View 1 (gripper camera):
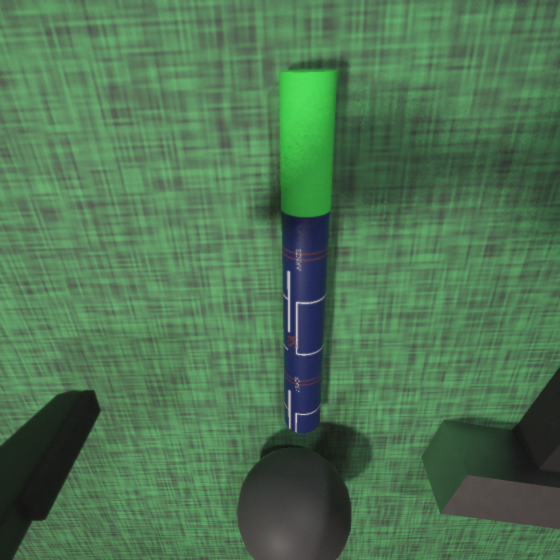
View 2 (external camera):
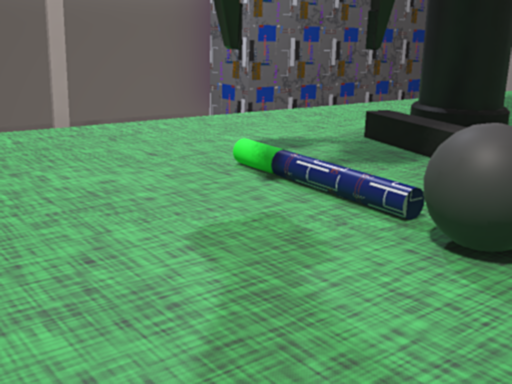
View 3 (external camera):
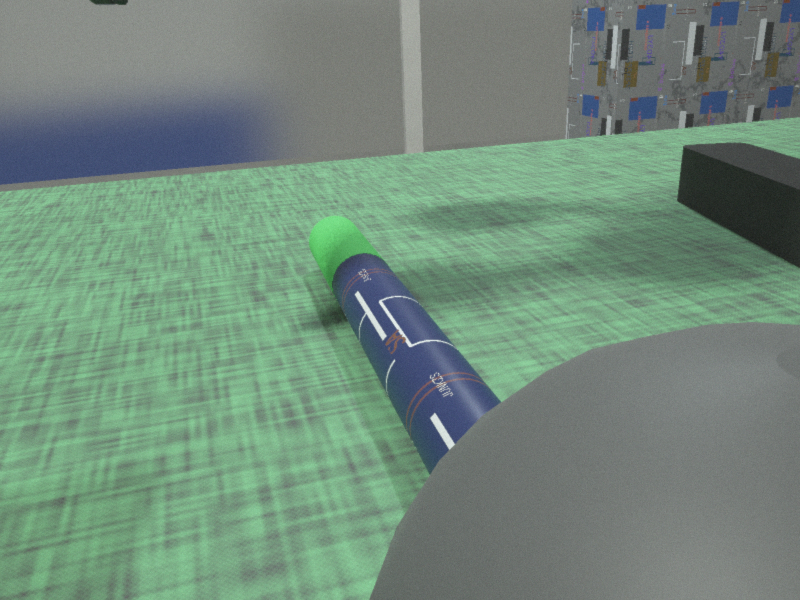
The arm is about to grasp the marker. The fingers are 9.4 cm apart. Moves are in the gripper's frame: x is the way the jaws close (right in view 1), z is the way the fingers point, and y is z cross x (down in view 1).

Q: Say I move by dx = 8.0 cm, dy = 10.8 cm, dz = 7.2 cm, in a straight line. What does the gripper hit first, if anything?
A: The hammer
